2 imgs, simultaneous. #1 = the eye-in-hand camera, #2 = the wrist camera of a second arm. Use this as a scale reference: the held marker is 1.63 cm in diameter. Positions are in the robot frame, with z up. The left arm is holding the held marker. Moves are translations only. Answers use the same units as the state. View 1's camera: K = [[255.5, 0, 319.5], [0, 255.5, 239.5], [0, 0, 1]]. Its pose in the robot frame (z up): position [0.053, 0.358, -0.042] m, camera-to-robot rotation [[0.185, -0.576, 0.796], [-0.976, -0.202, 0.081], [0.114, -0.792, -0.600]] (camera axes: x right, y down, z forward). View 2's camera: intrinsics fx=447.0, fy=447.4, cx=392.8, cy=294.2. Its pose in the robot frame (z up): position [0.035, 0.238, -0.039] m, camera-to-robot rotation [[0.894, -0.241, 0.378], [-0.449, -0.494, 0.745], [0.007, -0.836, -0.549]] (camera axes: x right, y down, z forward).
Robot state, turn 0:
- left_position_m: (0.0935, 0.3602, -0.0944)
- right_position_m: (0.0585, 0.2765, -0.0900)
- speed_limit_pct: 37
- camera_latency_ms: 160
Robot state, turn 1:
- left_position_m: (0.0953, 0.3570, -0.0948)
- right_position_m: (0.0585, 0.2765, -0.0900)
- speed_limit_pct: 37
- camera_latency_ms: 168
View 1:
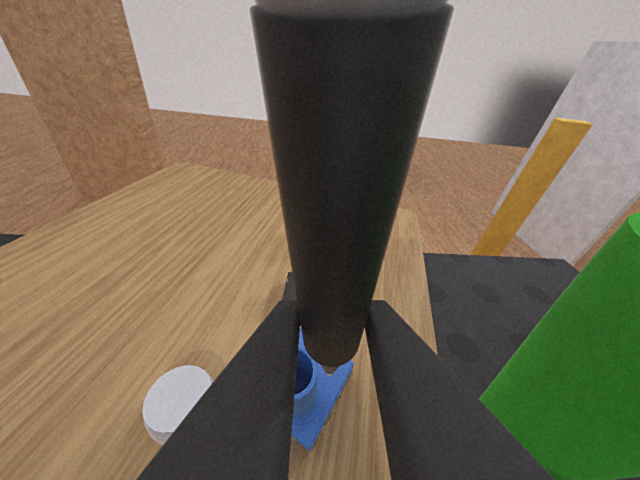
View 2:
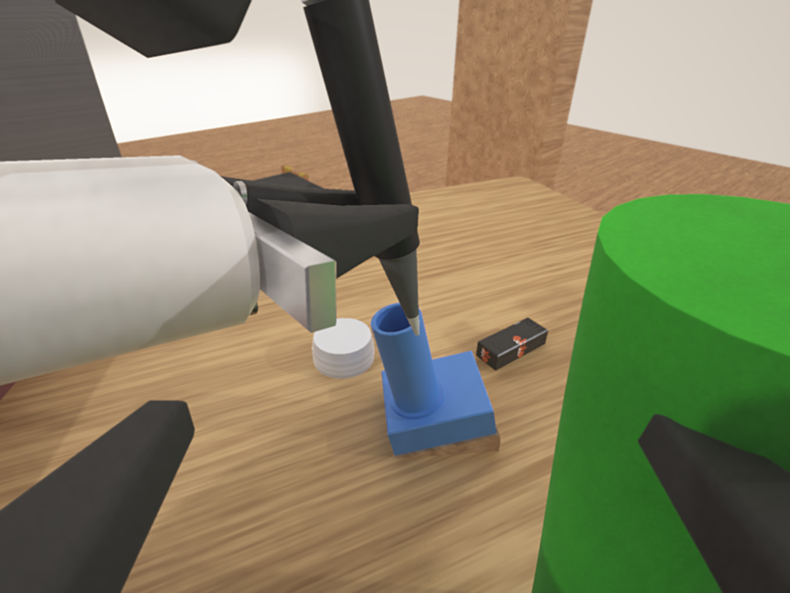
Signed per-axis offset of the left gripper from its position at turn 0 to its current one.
(0.0018, -0.0032, -0.0004)
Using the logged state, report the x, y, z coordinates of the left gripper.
(0.0953, 0.3570, -0.0948)
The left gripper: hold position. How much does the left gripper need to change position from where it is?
(0.0000, 0.0000, 0.0000)
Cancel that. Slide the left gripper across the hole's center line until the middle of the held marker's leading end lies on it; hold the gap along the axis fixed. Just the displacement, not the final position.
(-0.0015, 0.0149, -0.0015)
